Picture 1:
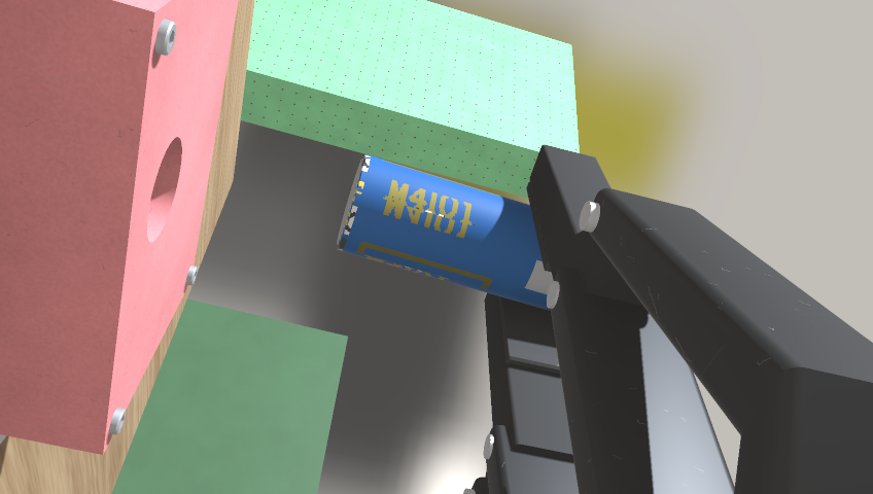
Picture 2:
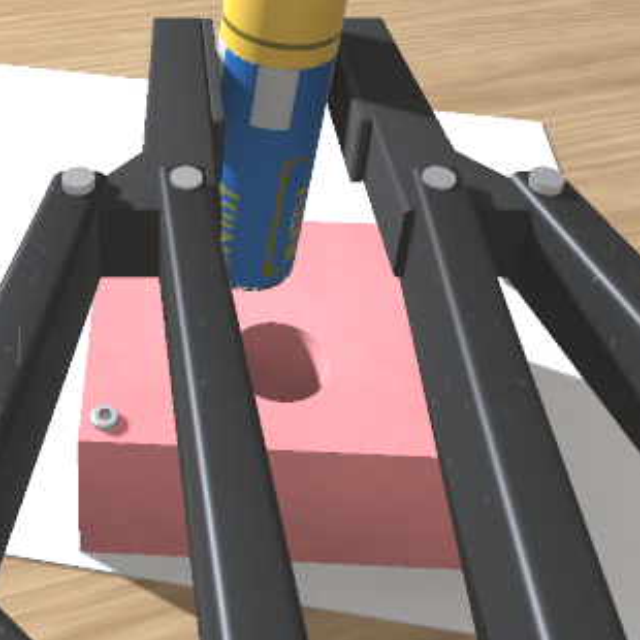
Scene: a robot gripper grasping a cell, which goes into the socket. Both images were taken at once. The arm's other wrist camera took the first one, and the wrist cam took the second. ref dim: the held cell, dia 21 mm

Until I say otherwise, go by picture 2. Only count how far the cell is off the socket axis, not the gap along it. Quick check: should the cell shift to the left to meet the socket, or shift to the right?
It should shift to the right.
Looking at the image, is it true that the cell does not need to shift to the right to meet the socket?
No
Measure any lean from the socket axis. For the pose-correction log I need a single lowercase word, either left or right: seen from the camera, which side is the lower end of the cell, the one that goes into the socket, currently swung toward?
left
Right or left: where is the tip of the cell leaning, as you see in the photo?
left
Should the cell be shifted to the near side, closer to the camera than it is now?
No
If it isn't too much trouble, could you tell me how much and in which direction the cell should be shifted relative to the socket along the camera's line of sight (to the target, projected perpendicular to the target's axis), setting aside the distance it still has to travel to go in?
9 mm away from the camera
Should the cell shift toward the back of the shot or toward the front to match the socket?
Toward the back
